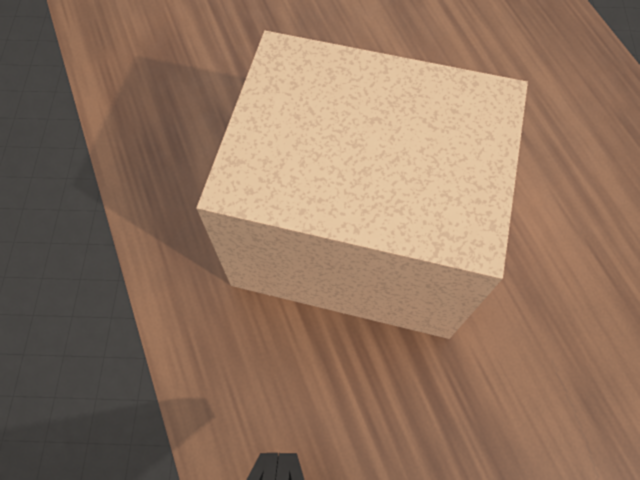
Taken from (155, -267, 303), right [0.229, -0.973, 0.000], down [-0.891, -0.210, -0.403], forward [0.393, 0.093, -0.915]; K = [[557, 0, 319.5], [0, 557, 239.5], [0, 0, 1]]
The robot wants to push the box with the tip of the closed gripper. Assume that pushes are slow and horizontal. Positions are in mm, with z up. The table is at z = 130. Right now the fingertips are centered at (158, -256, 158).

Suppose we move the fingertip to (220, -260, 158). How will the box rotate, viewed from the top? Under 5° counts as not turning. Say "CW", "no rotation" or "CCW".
no rotation

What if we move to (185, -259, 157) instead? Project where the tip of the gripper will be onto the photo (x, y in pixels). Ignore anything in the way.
(320, 354)

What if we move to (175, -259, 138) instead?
(311, 403)
